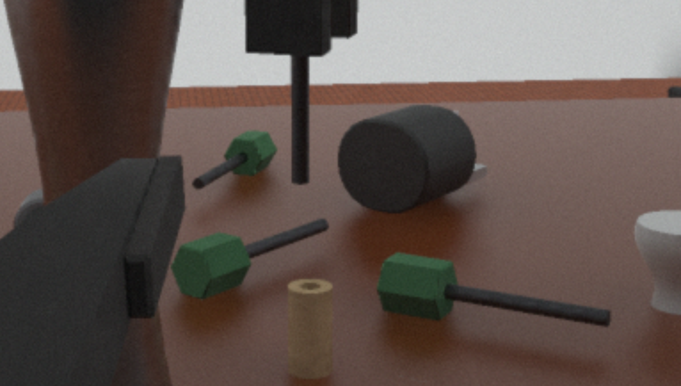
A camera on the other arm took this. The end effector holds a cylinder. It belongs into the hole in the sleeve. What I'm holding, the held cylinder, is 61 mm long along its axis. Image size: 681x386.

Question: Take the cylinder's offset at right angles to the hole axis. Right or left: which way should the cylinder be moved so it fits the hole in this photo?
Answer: right

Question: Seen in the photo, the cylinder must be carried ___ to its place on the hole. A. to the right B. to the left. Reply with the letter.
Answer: A
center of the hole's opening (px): (310, 286)
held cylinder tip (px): (300, 182)
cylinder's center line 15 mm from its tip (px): (300, 119)
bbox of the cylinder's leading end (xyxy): [291, 179, 309, 184]
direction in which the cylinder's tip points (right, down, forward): [0.00, 0.98, 0.21]
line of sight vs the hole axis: 71 deg

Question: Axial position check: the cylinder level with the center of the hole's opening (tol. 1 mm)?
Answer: no
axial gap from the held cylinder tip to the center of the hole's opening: 25.1 mm
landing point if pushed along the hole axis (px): (300, 285)
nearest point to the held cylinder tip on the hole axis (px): (310, 182)
